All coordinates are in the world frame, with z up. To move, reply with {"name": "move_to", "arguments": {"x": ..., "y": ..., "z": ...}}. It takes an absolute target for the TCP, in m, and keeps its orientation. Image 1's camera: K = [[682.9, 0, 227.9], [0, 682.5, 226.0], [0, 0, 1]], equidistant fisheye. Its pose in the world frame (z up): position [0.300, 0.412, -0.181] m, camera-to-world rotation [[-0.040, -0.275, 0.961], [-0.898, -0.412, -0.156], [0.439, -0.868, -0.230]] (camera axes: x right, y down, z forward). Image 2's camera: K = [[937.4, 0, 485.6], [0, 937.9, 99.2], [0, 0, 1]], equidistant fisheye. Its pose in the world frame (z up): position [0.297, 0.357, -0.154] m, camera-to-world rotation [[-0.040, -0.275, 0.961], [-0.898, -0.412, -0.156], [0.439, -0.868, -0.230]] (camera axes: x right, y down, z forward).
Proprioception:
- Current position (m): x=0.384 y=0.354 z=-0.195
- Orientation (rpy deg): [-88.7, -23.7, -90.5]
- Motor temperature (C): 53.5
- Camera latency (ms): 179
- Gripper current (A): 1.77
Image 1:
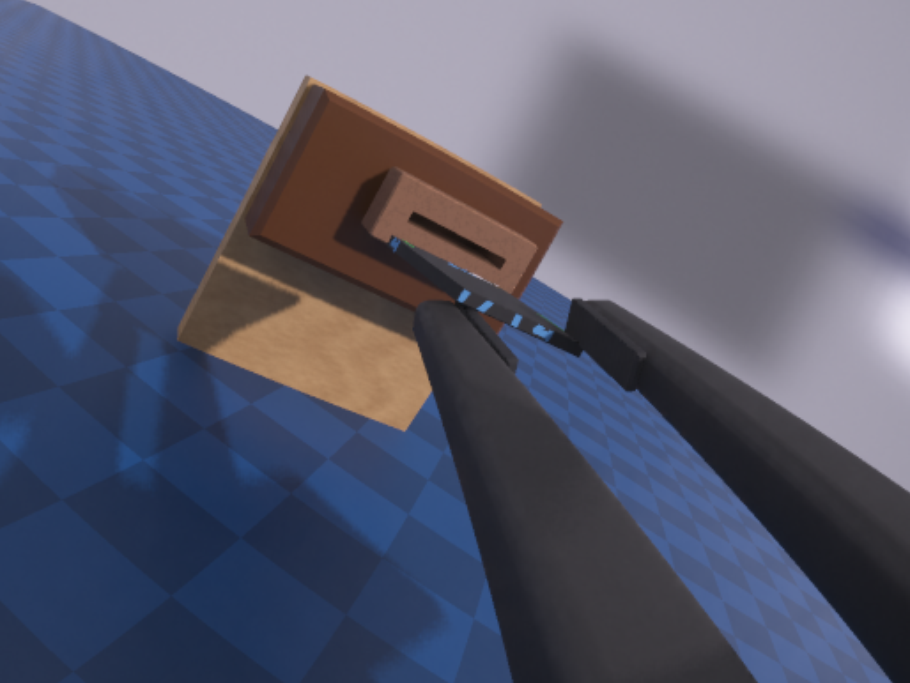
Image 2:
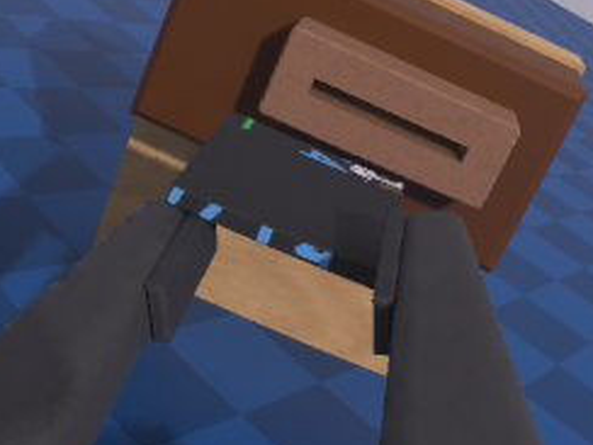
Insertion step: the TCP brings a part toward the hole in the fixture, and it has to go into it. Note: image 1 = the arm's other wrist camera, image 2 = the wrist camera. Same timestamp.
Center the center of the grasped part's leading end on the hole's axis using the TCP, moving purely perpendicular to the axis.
{"name": "move_to", "arguments": {"x": 0.384, "y": 0.346, "z": -0.191}}
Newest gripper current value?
1.77 A
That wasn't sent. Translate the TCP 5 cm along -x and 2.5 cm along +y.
{"name": "move_to", "arguments": {"x": 0.334, "y": 0.379, "z": -0.195}}
